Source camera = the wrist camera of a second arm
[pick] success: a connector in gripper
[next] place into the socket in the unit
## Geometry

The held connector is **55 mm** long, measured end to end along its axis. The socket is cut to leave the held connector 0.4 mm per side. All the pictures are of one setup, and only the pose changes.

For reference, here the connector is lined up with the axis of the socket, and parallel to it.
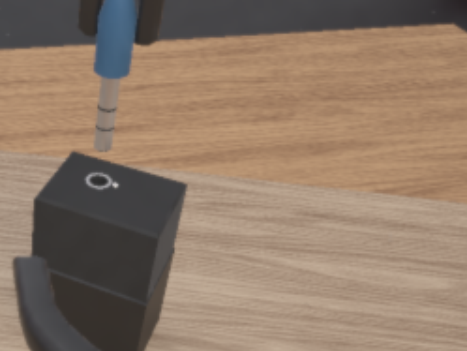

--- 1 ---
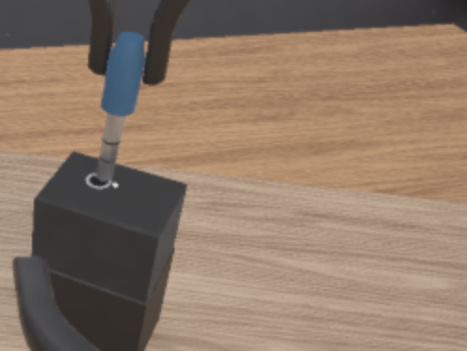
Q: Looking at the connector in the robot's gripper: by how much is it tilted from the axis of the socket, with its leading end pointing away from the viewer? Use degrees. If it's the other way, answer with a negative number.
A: 1
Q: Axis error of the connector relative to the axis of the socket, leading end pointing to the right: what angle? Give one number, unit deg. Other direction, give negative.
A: -3
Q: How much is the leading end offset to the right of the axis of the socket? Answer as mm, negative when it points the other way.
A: 1.8

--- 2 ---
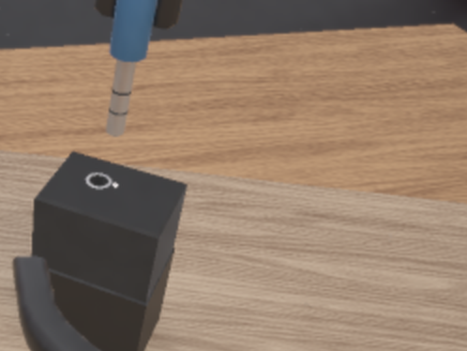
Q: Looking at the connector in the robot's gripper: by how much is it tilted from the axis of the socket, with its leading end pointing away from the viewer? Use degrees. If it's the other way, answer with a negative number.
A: 3
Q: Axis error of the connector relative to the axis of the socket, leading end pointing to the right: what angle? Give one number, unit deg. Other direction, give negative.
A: -2
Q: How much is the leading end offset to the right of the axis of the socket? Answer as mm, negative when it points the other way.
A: 3.4

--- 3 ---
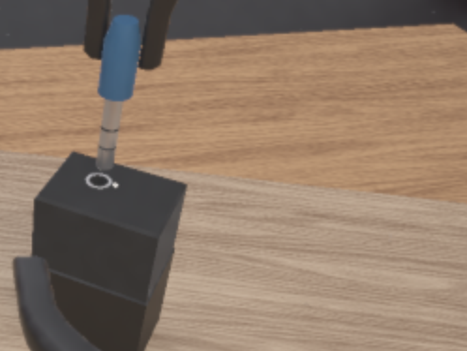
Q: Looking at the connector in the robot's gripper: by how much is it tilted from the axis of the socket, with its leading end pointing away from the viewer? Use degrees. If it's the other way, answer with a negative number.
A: 0
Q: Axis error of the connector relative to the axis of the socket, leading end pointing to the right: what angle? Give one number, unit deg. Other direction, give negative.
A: -1
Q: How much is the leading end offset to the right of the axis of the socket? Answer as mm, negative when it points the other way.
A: 1.4

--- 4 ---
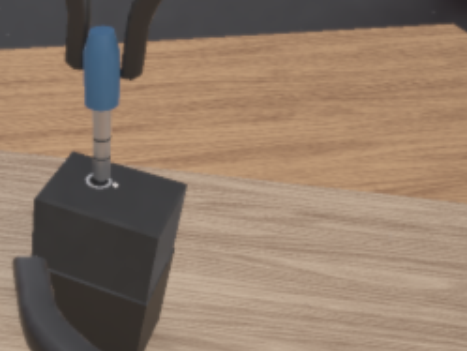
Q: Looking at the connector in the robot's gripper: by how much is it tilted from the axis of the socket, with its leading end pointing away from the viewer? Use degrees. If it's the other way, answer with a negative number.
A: -1
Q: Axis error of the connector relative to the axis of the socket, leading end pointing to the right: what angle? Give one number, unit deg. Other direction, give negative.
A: 6
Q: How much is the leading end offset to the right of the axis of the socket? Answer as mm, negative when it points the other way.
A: 1.0

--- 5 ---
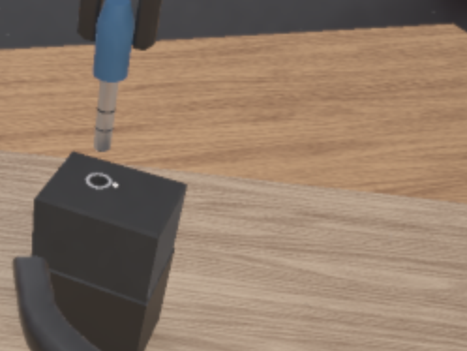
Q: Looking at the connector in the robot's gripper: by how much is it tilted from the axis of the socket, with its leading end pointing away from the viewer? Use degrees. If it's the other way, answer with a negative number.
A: 1
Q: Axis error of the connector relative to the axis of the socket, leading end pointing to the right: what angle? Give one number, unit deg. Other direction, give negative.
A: 0

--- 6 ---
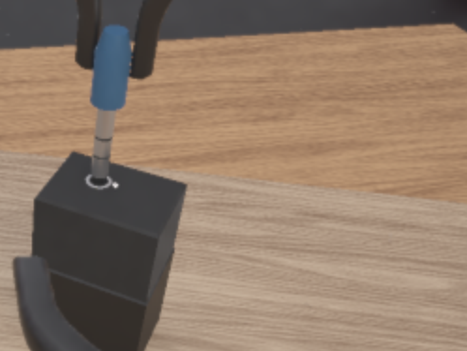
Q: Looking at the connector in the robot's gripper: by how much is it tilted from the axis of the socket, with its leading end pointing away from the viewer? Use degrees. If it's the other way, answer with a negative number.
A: 0
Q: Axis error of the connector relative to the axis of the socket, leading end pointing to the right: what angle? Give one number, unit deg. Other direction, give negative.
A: 0
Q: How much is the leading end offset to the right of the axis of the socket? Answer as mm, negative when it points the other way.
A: -0.1

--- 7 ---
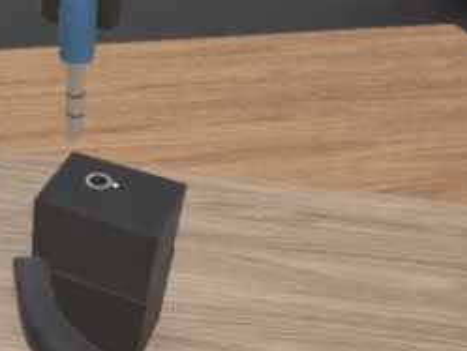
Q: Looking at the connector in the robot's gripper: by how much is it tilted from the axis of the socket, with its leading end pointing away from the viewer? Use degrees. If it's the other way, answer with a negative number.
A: -1
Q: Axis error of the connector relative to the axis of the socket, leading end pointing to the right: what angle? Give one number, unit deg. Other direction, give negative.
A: 3
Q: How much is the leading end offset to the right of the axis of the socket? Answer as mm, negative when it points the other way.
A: -10.3
